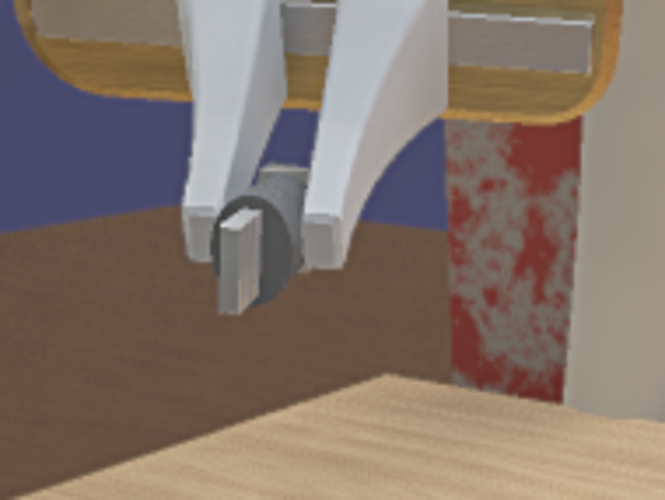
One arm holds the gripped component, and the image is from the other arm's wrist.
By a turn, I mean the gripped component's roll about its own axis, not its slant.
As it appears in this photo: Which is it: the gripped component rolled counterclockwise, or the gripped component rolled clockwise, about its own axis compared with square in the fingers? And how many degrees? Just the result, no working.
clockwise, 4.9 degrees
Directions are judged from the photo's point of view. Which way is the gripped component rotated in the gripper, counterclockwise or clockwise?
clockwise
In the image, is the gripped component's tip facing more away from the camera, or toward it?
toward
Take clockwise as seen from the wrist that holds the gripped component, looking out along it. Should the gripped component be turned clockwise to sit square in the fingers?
yes
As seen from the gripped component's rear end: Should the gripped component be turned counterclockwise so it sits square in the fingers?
no
